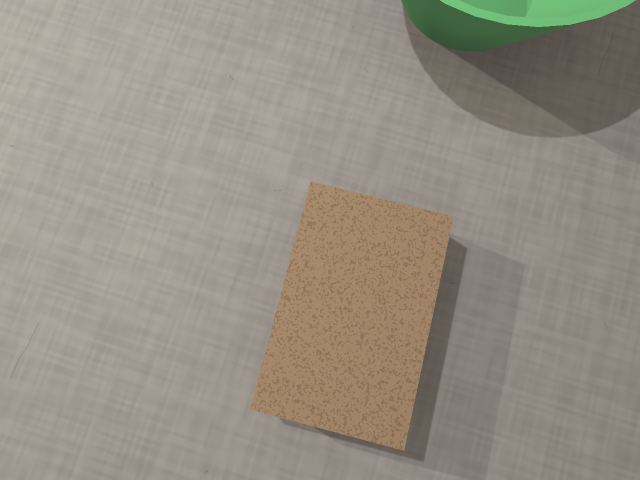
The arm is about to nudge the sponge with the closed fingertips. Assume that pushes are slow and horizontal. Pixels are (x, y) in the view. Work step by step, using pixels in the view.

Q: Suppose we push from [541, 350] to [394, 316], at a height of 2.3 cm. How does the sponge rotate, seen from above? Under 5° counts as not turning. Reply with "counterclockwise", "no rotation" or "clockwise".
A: Center of mass: [352, 308]
Looking along the push, its line passes 0.1 cm right of the center of mass.
That leaves almost no lever to turn it.
Answer: no rotation
